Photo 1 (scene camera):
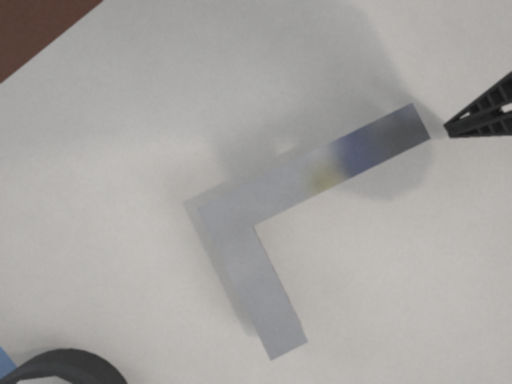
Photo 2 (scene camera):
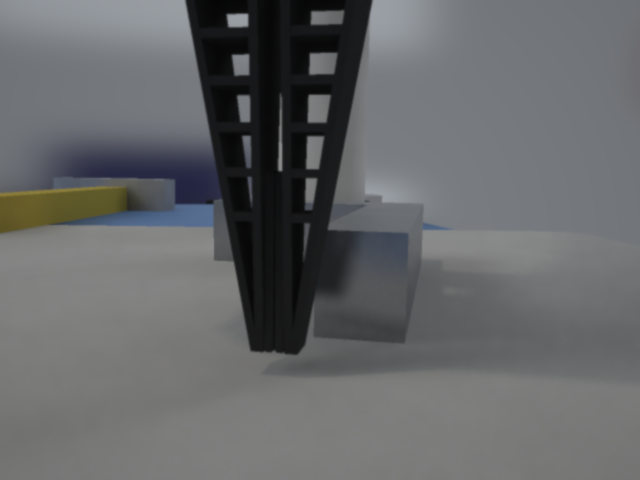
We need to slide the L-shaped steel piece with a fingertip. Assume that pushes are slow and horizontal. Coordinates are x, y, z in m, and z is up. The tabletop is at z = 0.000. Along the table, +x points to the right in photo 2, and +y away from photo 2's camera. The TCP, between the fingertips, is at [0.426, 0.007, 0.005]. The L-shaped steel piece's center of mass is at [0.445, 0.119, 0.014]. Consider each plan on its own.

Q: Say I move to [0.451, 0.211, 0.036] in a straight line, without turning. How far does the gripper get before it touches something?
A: About 0.024 m

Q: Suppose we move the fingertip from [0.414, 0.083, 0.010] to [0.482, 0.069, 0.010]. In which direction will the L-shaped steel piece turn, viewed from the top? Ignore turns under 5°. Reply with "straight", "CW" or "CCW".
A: CCW

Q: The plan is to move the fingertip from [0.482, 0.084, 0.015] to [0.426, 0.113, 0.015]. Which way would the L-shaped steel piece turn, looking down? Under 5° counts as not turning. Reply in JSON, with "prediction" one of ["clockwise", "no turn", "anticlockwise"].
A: {"prediction": "clockwise"}

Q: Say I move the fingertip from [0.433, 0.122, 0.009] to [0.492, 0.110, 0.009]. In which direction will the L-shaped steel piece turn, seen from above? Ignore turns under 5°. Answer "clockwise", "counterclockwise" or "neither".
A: neither

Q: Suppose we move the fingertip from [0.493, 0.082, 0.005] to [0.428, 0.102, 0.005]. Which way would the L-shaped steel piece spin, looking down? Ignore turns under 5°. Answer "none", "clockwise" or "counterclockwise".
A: clockwise

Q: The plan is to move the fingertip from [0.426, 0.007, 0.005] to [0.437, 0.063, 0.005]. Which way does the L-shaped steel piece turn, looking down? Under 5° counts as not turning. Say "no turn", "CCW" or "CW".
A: no turn

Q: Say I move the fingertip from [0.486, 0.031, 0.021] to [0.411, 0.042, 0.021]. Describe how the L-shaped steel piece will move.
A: It slides, and turns clockwise by about 25° (seen from above).

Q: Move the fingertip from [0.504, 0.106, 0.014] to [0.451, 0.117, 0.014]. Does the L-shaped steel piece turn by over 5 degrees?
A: No
